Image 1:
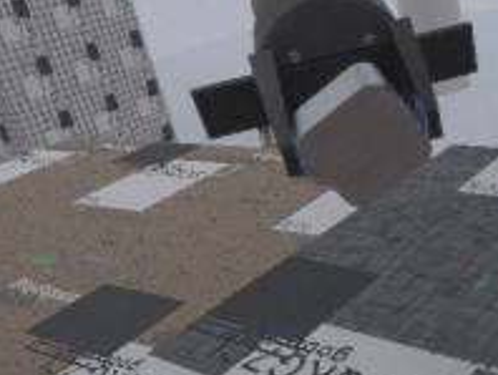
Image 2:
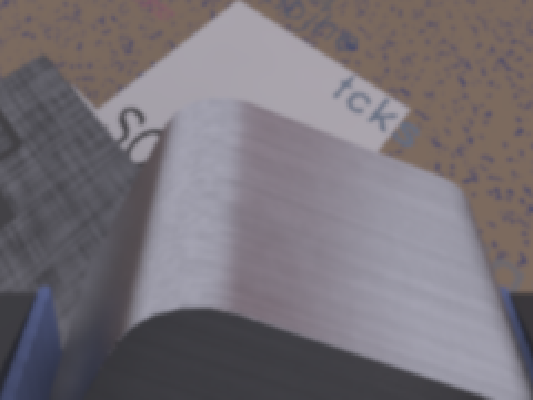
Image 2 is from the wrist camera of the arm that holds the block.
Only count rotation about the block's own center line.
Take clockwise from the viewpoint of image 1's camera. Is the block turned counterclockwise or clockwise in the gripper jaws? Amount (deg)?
26.0 deg counterclockwise
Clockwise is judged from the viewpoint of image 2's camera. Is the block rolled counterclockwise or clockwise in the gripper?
Clockwise
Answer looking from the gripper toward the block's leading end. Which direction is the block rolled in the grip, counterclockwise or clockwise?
Clockwise
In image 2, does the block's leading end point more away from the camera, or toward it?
Away
